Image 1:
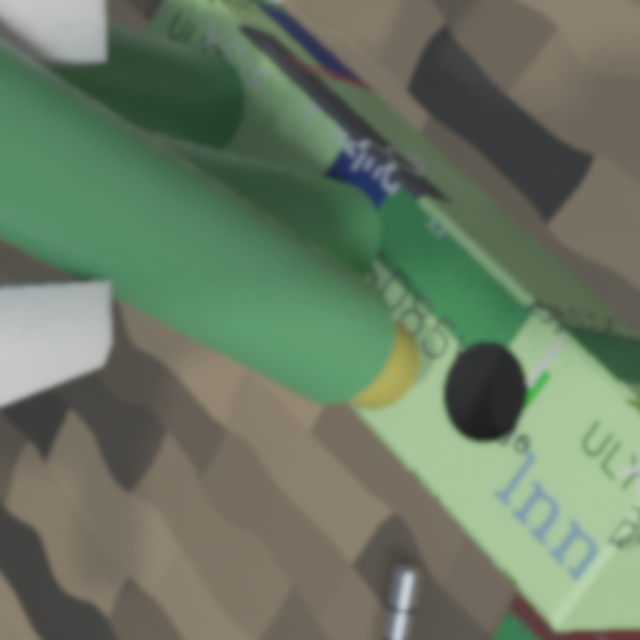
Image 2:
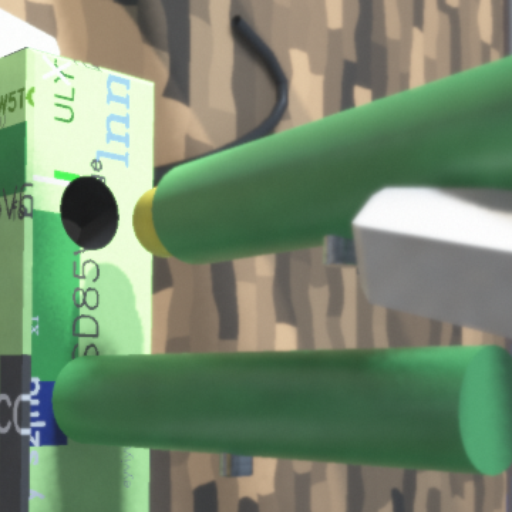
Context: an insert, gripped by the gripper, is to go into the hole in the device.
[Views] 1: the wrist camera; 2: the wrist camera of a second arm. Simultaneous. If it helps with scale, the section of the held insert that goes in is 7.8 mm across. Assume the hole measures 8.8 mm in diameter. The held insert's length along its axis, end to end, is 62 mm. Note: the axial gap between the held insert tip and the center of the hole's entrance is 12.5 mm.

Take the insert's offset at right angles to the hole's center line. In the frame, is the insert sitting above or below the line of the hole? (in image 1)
Above
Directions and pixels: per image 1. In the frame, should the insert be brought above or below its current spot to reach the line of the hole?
Below
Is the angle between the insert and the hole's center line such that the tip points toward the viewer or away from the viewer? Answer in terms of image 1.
away
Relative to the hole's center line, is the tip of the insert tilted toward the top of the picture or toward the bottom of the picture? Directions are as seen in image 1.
down
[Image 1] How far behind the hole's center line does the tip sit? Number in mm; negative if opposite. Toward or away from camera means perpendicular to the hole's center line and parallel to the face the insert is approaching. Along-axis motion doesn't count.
2
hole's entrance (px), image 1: (484, 392)
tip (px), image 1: (380, 365)
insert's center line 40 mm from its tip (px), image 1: (102, 201)
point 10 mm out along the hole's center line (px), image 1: (418, 382)
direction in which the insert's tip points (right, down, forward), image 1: [0.46, 0.38, 0.80]
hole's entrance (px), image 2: (90, 213)
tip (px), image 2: (161, 222)
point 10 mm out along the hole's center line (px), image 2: (144, 202)
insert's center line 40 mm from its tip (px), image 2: (407, 163)
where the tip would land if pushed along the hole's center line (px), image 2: (93, 234)
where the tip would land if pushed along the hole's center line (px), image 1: (463, 377)
